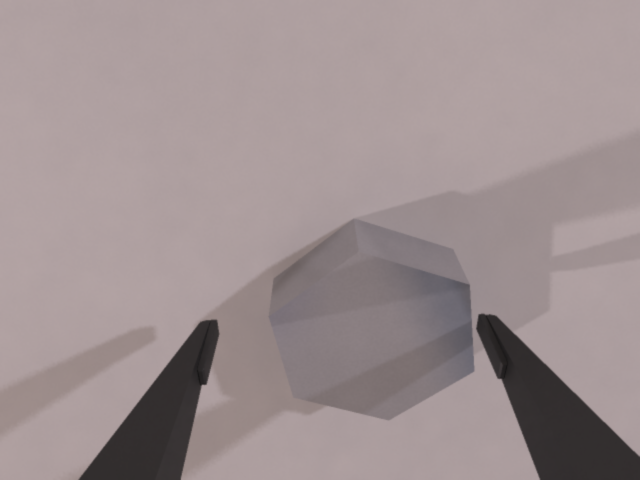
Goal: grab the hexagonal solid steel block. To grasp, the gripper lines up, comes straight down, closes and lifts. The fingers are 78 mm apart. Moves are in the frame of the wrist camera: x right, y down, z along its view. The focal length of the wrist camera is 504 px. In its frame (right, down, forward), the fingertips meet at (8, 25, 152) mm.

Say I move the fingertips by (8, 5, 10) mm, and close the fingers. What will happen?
It's held firmly, and lifts cleanly.

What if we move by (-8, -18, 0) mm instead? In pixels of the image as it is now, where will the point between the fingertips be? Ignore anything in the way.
(320, 263)

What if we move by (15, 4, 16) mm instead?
(389, 325)

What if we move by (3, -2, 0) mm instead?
(357, 315)

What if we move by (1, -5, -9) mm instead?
(352, 312)

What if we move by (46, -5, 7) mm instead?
(491, 304)
